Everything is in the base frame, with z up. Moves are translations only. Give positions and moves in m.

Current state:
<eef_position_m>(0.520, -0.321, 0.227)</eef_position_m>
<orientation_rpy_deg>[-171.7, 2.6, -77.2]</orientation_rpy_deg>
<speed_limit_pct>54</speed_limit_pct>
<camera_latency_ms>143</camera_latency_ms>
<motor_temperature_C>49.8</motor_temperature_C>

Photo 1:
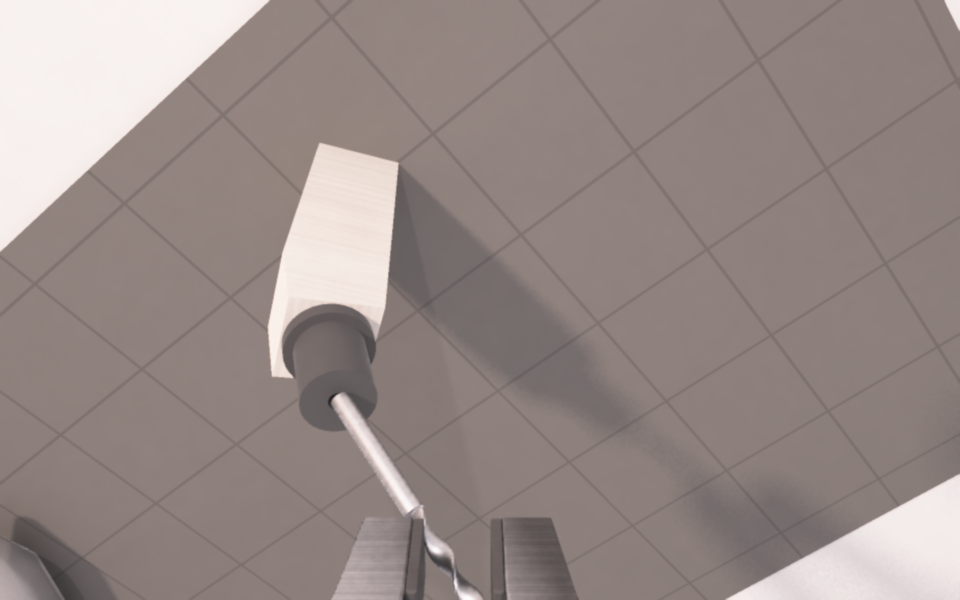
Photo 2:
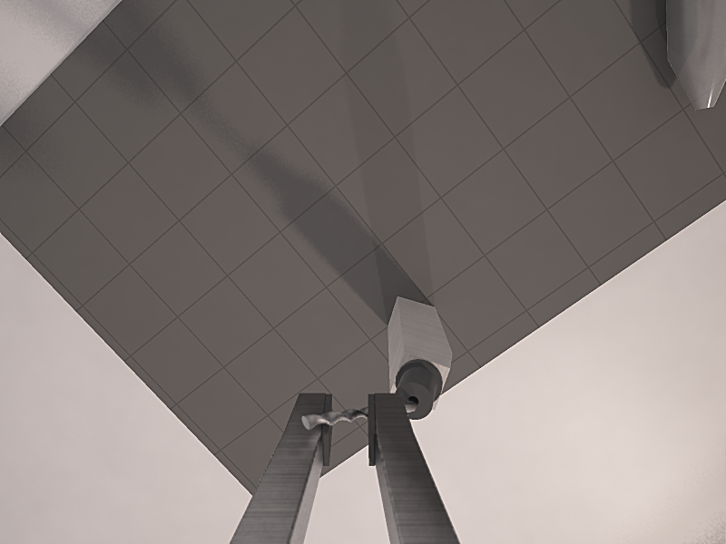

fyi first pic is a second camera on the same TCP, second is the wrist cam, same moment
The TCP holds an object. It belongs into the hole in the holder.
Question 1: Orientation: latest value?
[-171.7, 2.6, -77.2]
